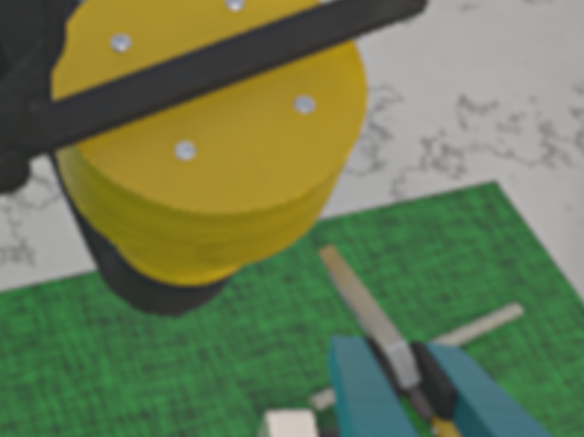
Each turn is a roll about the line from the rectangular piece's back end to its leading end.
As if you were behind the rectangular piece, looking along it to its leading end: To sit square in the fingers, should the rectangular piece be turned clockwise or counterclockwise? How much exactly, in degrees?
30.8 degrees clockwise

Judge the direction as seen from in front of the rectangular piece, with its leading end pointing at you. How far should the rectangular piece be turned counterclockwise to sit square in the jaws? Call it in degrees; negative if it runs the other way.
30.8

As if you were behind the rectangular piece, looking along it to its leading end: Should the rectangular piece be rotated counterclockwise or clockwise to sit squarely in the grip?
Clockwise

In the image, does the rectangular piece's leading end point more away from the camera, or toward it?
Away

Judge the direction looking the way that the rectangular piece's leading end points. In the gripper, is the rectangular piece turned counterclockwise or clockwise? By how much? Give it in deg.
30.8 degrees counterclockwise
